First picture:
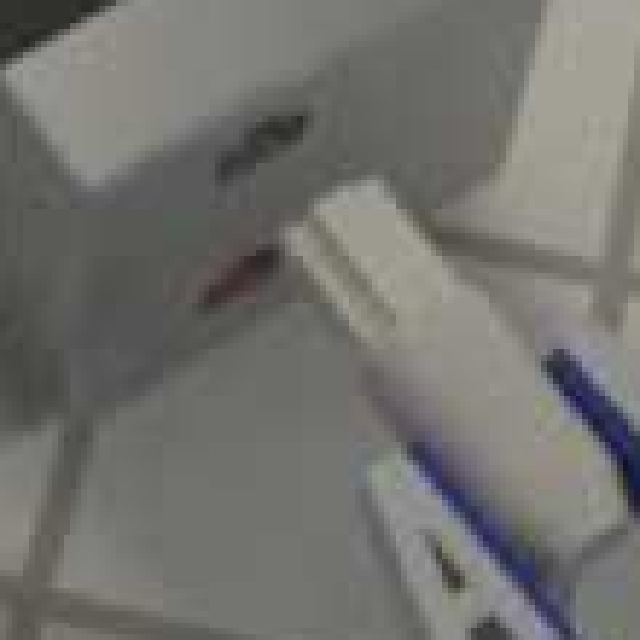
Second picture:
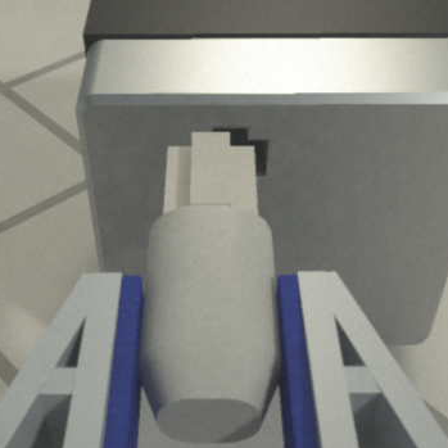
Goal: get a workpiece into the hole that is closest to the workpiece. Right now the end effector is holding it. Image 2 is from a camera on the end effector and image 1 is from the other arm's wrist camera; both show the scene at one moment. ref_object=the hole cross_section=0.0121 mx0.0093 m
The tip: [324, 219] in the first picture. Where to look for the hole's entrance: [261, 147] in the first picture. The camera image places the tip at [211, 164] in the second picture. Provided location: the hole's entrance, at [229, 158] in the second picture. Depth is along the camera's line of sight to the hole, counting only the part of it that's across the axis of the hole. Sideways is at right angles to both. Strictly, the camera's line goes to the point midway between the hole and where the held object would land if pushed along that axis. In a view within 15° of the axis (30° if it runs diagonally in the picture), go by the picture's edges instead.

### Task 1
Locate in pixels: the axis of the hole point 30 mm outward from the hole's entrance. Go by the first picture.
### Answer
[434, 364]

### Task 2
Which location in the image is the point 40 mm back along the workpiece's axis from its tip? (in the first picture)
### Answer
[573, 536]

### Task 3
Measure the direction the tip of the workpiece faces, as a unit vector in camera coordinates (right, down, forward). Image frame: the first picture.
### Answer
[-0.54, -0.71, 0.46]

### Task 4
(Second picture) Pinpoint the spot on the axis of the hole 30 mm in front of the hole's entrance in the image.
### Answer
[233, 293]

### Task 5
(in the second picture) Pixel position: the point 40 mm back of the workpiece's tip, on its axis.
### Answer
[209, 404]

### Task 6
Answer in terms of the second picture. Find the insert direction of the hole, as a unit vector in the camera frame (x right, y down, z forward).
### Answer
[0.00, -0.72, 0.69]

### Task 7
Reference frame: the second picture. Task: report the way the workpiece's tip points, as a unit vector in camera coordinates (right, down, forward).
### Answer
[0.01, -0.73, 0.68]

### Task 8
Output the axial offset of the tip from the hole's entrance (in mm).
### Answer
14.1 mm

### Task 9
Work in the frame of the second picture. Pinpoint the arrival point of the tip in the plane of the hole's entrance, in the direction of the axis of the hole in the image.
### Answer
[211, 108]

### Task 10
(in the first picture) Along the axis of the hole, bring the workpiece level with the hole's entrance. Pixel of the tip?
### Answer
[243, 117]

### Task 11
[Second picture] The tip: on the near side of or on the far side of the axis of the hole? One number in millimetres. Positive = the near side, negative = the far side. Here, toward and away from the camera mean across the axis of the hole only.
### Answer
+9.3

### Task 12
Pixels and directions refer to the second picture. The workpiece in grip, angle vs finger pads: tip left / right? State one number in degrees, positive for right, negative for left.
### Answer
+0.5

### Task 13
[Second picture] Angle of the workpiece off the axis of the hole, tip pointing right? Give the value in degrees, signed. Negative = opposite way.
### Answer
+0.3

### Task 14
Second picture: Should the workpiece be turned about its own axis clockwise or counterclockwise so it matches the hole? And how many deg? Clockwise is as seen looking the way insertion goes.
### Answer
0.0 degrees

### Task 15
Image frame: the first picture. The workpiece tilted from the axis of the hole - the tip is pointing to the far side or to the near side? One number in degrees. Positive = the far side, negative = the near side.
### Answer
-0.7
